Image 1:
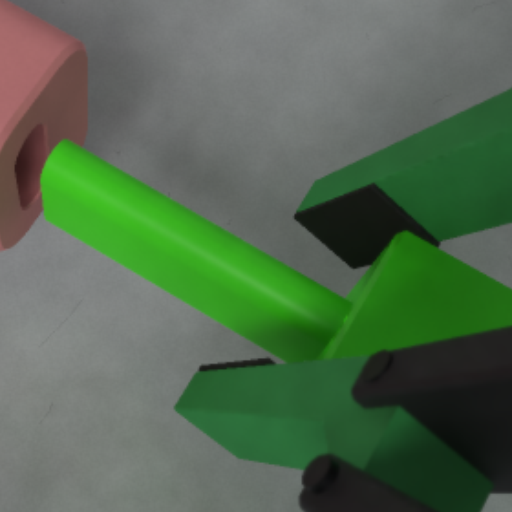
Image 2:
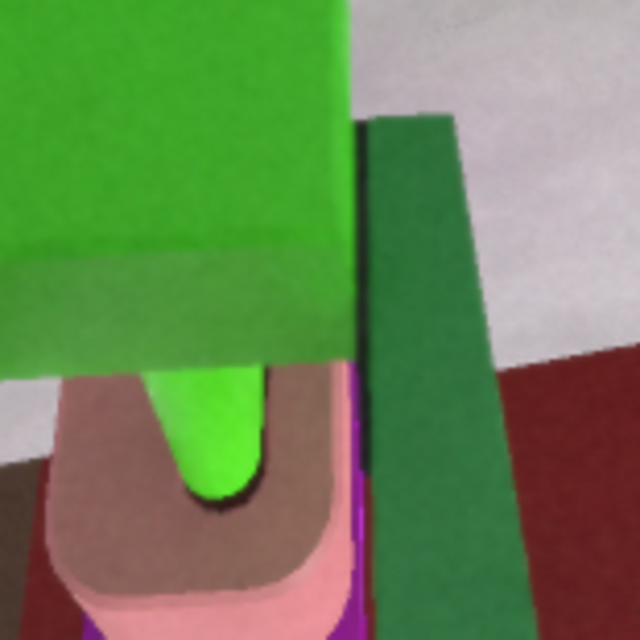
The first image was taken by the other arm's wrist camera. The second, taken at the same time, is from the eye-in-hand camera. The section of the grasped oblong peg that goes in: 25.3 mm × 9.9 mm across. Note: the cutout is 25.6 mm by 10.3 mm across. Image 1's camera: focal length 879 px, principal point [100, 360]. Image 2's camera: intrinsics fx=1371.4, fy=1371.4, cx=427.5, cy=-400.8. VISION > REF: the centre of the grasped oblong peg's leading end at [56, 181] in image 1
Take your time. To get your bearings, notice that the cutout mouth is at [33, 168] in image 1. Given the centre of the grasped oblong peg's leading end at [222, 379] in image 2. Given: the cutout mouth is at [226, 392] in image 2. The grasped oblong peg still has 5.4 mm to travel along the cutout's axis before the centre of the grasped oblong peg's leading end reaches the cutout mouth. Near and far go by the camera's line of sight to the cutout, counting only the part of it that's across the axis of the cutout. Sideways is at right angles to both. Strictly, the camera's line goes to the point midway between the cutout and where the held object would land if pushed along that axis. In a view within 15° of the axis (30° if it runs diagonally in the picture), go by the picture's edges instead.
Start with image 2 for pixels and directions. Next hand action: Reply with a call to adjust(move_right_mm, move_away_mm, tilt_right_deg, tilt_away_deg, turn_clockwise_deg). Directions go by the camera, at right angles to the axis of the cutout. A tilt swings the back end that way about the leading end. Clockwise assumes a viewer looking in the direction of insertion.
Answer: adjust(0.1, 0.1, 0, 0, 0)
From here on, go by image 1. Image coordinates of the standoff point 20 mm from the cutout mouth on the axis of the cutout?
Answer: [118, 218]
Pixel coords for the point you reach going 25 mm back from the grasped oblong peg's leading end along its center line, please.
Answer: [163, 244]
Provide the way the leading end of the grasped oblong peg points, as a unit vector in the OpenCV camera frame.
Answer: [-0.84, -0.52, 0.14]
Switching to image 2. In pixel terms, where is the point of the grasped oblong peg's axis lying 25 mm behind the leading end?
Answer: [202, 307]
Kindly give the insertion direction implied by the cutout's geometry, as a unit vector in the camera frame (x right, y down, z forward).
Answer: [-0.01, 0.72, 0.69]
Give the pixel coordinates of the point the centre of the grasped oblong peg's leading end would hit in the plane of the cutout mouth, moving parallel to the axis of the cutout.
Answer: [226, 393]
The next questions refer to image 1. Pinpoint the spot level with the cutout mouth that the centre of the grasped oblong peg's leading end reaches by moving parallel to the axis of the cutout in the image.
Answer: [33, 168]
